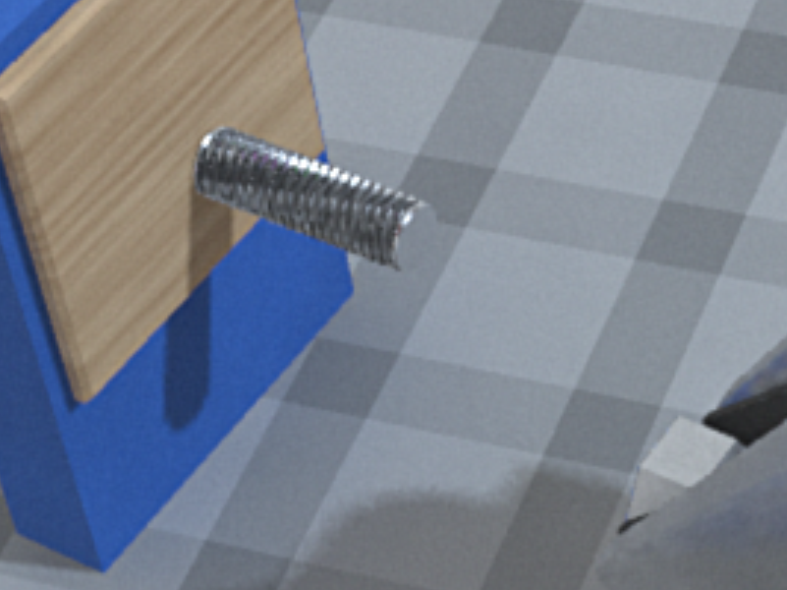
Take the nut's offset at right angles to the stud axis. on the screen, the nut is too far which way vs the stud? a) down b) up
a
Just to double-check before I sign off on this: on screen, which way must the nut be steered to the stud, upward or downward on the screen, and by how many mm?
Upward, 14 mm
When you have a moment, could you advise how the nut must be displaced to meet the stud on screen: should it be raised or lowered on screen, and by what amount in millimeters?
Raised, 14 mm
